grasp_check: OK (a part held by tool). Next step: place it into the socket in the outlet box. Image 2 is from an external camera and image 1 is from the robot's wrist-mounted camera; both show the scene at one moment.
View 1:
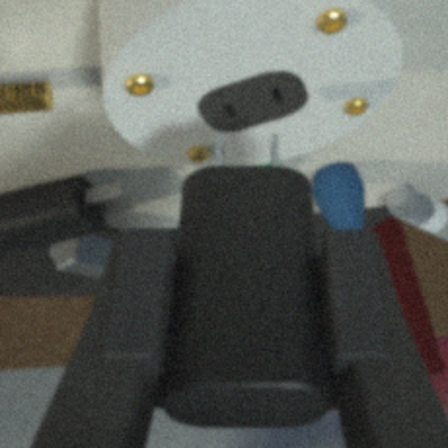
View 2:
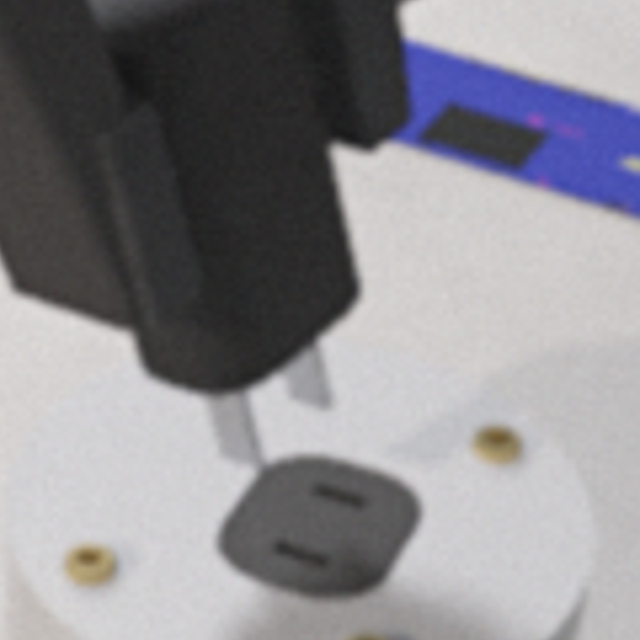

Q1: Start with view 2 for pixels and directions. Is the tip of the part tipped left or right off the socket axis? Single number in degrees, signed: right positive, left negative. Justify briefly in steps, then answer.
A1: Tip at (278, 433)
50 mm back along its center line: (187, 74)
If it were straight, that would be at (309, 70)
The difference has a component of 121.3 px left
At about 9.14 px/mm, that's 121.3 / 9.14 = 13.3 mm
Its tail end leans asin(13.3 / 50) = 15° that way, so its tip points right
Answer: 15
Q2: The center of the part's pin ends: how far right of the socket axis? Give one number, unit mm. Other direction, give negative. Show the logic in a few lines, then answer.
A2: Tip at (278, 433), socket at (320, 524)
Gap along the axis ≈ 13.6 mm
Pushed straight in, it lands at (271, 520)
Its miss has a component of 49.6 px left
Scale that way ≈ 8.1 px/mm
Offset = 49.6 / 8.1 = 6.1 mm
Answer: -6.1
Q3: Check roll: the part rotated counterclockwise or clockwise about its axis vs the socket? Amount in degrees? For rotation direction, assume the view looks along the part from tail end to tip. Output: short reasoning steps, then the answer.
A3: Across its tip, its midline runs from (239, 466) to (316, 401)
Matched to the socket, that would run from (255, 470) to (300, 398)
So it's rolled about 19° clockwise
Answer: clockwise, 19°
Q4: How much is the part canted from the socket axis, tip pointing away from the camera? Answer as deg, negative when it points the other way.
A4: 0
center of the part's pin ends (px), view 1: (247, 141)
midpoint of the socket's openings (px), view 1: (253, 103)
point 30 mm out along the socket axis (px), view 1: (274, 210)
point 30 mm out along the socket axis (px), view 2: (340, 326)
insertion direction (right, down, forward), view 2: [-0.02, 0.75, 0.66]
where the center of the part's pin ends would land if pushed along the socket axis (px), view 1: (238, 94)
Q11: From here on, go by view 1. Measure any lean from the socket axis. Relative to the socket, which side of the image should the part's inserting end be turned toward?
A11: Left
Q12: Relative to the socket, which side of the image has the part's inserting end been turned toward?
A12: Right
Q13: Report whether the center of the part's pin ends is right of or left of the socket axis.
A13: left
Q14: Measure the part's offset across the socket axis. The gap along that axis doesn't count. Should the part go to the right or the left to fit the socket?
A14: It should go to the right.
